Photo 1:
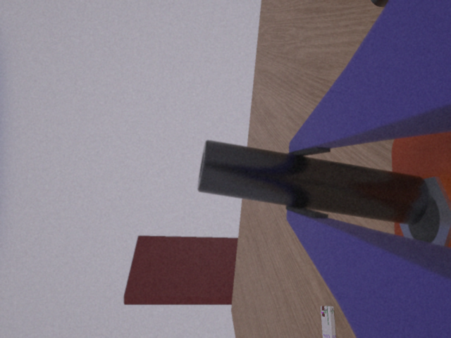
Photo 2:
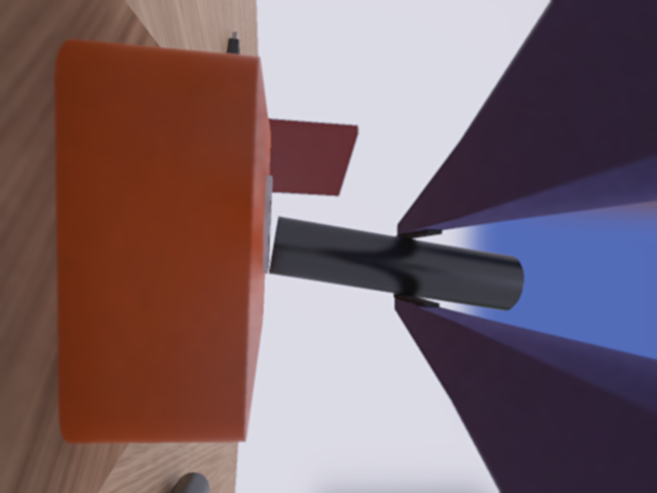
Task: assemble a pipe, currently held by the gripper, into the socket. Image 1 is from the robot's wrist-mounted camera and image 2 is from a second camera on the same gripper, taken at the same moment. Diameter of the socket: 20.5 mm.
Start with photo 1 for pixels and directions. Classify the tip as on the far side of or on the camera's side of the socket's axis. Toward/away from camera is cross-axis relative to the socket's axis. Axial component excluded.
far side
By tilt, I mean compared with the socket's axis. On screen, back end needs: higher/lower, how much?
Lower, 7°
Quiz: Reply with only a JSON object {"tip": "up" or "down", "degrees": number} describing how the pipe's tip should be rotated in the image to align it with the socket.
{"tip": "up", "degrees": 7}
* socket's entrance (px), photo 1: [422, 218]
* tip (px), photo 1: [412, 200]
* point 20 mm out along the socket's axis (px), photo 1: [373, 216]
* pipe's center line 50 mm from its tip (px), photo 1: [291, 180]
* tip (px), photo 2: [273, 244]
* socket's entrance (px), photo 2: [270, 224]
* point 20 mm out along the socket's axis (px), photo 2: [331, 227]
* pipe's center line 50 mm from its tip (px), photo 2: [415, 268]
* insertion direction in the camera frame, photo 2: [-0.99, -0.04, -0.11]
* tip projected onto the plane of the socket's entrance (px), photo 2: [269, 244]
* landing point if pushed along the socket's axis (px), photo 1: [415, 200]
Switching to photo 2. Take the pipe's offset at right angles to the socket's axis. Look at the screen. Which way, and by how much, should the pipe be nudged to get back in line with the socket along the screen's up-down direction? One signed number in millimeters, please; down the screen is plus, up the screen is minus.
-6.8 mm
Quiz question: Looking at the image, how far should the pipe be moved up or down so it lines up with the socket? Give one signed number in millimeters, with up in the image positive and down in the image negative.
+6.8 mm
